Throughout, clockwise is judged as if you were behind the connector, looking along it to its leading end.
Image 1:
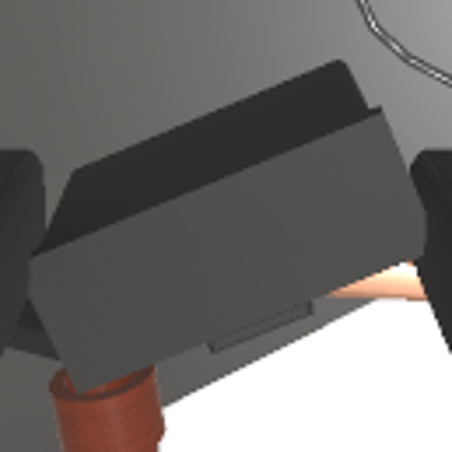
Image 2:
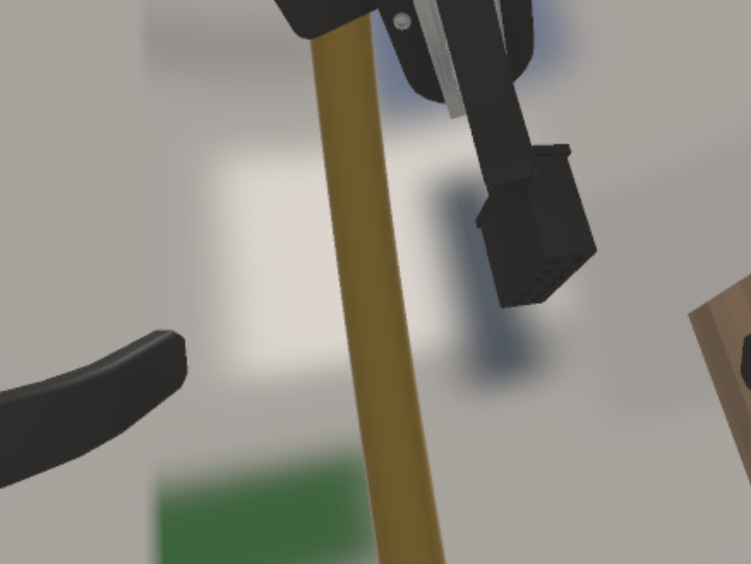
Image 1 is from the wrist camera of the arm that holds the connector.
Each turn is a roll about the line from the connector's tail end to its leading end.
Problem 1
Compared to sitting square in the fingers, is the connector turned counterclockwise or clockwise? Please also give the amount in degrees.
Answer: Counterclockwise, 23.4°
